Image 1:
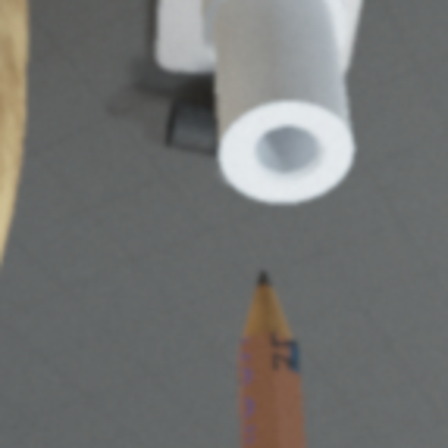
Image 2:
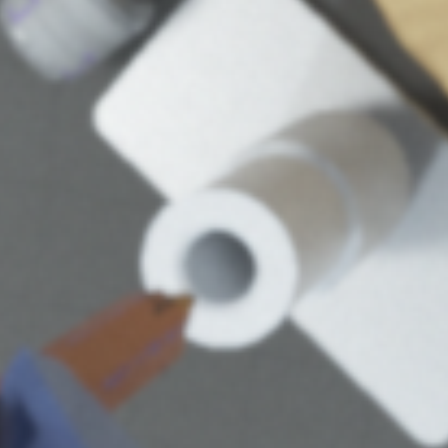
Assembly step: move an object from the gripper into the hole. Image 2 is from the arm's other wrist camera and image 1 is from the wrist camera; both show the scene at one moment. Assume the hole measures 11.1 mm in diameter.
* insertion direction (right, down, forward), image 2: [0.40, -0.23, 0.89]
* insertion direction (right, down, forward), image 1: [-0.07, -0.86, 0.50]
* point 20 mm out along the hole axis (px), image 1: (295, 242)
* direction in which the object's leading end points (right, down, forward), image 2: [0.39, -0.22, 0.89]
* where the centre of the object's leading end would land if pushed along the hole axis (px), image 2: (257, 250)
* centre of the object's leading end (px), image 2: (193, 297)
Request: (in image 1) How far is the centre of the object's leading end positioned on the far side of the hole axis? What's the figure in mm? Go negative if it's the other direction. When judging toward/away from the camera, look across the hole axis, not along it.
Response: -3.3
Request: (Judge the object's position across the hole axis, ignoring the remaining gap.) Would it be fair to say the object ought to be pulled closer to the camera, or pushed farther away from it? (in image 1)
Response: pushed
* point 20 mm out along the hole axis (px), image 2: (172, 301)
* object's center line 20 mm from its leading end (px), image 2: (141, 334)
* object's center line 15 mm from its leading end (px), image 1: (267, 347)
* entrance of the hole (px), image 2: (218, 268)
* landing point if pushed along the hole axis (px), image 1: (252, 142)
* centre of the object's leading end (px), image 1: (263, 271)
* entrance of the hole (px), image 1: (286, 154)
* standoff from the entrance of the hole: 28.6 mm
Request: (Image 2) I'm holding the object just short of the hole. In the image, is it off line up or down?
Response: up
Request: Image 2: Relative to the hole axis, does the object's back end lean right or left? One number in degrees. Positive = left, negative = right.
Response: 0
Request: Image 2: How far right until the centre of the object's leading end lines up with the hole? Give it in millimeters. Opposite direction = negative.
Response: -5.5
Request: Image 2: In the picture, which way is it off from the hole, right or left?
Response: right
